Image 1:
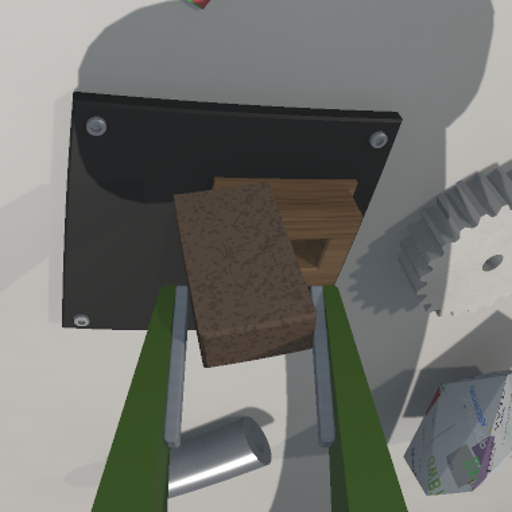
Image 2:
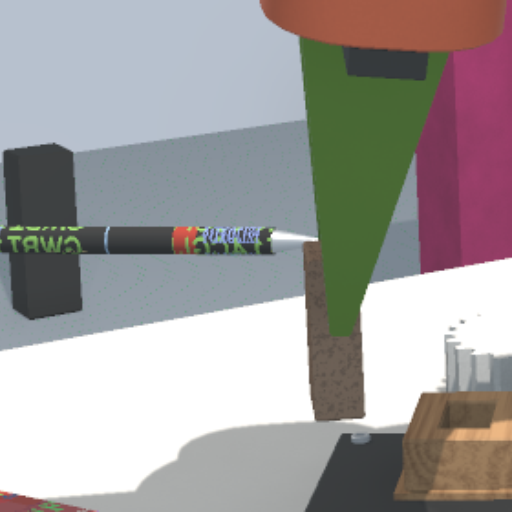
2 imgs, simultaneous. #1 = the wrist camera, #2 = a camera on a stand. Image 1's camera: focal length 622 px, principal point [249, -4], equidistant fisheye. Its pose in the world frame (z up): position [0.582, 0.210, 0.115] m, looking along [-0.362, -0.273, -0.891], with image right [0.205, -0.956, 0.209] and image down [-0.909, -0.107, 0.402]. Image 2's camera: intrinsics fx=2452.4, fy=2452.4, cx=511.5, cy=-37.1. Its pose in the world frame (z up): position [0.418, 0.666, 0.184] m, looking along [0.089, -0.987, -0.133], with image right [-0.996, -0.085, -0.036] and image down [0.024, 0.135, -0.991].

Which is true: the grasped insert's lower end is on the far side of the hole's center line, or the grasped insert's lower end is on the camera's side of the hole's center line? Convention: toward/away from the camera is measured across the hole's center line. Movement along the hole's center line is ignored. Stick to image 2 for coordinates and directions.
camera's side
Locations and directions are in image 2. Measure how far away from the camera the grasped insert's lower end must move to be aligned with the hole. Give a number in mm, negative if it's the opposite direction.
19
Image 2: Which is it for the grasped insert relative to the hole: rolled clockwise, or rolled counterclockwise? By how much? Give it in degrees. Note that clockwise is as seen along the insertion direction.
counterclockwise, 13°
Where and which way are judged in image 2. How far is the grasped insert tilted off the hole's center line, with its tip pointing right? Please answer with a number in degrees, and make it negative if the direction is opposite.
0
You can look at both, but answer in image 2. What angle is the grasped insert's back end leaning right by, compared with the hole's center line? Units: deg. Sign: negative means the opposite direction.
0
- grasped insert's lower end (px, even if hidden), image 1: [221, 205]
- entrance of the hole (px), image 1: [287, 256]
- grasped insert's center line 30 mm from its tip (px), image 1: [254, 326]
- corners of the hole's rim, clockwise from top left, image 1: [254, 241], [328, 239], [317, 269], [245, 271]
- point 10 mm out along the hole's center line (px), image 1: [298, 286]
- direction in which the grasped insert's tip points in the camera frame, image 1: [-0.21, -0.40, 0.89]
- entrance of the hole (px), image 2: [468, 414]
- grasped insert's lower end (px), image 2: [337, 407]
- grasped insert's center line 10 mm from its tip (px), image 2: [335, 360]
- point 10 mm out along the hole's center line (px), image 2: [466, 369]
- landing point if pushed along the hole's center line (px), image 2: [339, 449]
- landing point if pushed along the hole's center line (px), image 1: [214, 176]
